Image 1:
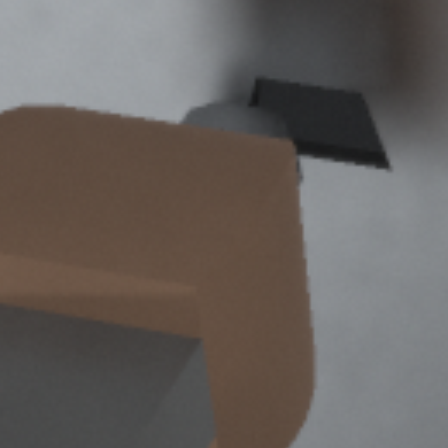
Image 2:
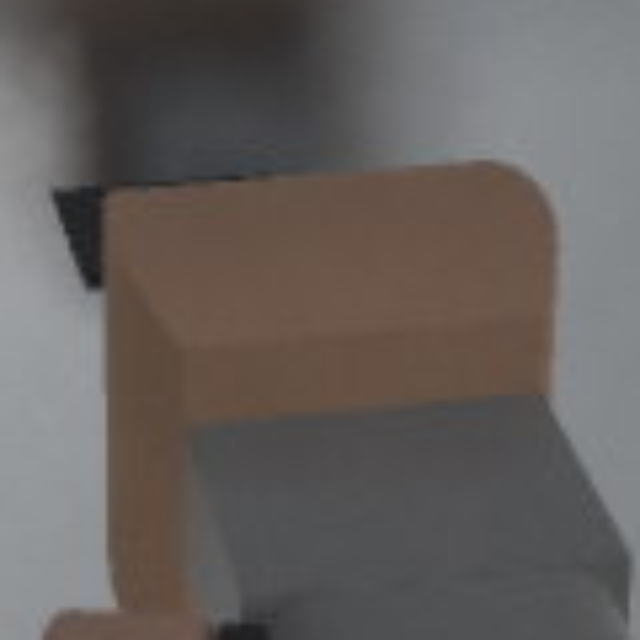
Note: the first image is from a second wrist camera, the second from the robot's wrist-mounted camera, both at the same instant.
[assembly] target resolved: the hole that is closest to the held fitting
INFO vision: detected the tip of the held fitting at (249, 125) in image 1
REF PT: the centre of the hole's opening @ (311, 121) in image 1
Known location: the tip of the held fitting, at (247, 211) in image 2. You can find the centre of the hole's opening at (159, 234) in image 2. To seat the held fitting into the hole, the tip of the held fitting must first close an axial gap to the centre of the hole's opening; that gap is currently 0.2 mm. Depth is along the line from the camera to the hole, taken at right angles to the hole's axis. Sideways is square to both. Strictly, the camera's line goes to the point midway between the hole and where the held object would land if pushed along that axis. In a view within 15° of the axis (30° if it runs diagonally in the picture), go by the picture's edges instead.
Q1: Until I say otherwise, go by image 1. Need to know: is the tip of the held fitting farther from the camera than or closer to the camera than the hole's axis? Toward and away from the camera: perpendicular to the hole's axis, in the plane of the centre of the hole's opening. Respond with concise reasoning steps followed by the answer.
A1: Image 1: tip at (249, 125), hole at (311, 121)
Image 2: tip at (247, 211), hole at (159, 234)
Let g be the gap along the axis, d the offset away from image 1's camera, and s the offset to the right in image 1
s ≈ -4.0 mm
In image 1 it looks 3.0 mm out along the axis: 0.64 g + 0.77 d + 0.01 s = 3.0
In image 2 it looks 0.6 mm out along the axis: 0.48 g - 0.57 d - 0.67 s = 0.6
Solving: g = 0.2 mm, d = 3.8 mm
Final answer: farther
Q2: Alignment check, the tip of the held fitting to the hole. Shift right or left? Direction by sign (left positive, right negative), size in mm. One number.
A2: -4.0
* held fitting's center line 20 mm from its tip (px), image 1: (150, 269)
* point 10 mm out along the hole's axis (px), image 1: (266, 191)
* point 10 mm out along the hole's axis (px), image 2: (188, 312)
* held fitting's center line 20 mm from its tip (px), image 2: (316, 373)
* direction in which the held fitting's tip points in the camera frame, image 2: [-0.21, -0.39, 0.90]
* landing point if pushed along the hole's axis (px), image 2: (247, 210)
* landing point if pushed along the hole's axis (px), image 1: (250, 124)
